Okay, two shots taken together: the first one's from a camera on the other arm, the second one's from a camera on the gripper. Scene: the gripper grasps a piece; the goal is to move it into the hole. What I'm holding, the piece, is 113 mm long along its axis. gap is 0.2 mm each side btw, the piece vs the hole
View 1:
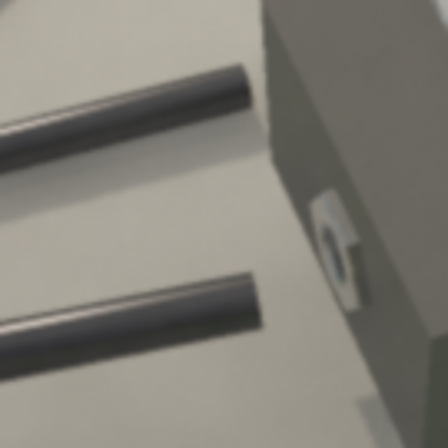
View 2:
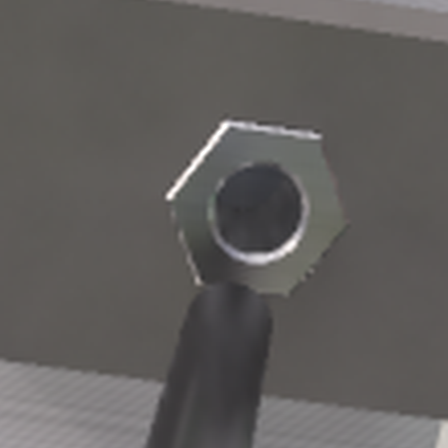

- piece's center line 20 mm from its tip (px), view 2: (214,383)
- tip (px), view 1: (257,300)
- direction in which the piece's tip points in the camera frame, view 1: [0.97, -0.19, 0.15]
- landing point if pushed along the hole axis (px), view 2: (221,294)
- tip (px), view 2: (228,325)
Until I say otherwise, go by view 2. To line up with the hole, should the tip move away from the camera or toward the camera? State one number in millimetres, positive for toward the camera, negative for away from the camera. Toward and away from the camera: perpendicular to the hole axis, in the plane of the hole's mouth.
7.4
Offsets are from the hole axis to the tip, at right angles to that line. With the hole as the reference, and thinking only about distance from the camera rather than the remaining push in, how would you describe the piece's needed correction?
Closer to the camera
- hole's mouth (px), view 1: (333,254)
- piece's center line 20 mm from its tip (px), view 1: (126,326)
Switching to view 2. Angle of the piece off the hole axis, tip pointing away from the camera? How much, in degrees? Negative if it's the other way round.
3
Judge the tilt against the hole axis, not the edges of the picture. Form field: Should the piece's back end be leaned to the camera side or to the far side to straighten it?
The back end should be leaned 3° to the far side.
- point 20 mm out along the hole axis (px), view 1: (205,295)
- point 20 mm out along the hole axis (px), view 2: (275,262)
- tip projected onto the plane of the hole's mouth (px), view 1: (328,277)
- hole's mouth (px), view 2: (258,212)
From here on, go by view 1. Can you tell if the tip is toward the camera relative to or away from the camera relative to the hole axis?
away
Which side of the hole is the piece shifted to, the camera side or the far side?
The far side, 9.2 mm.
